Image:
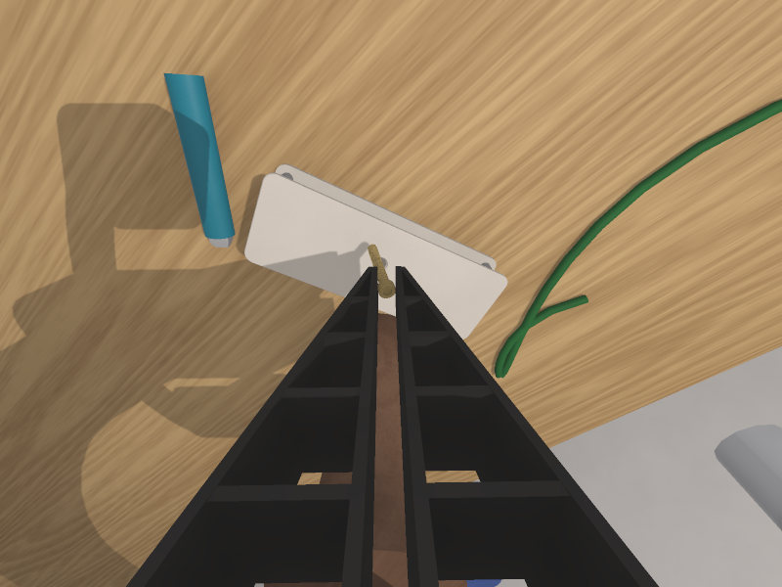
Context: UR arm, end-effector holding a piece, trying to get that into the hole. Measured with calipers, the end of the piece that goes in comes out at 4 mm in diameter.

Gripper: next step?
Tilt the piece's rear end 12° left and 7° to the near side, pivoting on its tip. Shift the piece 4 mm right and 10 mm to the far side. Then push it straight in.
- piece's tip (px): [372, 247]
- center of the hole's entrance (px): [380, 264]
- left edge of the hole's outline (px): [374, 263]
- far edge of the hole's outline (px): [379, 269]
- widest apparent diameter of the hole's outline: 12 px
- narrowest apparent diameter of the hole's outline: 11 px
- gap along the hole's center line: 6 mm
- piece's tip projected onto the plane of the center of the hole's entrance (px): [372, 242]
